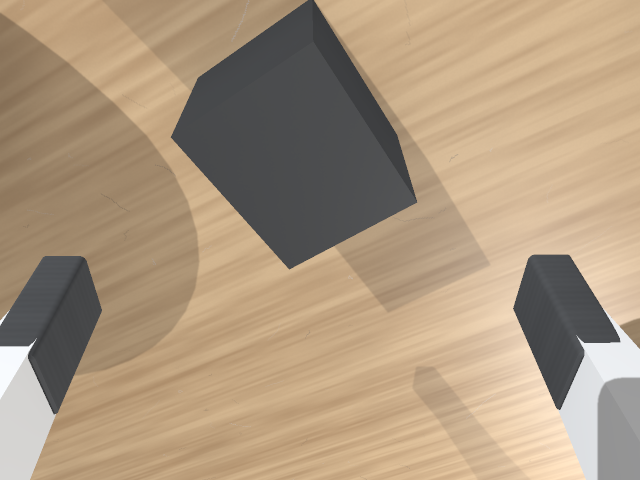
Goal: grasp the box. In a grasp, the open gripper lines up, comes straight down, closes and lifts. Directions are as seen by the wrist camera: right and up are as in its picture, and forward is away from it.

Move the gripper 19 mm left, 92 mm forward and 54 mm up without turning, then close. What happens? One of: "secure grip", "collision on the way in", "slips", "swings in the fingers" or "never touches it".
collision on the way in

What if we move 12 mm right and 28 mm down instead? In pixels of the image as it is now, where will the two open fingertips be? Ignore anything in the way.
(150, 411) and (573, 408)
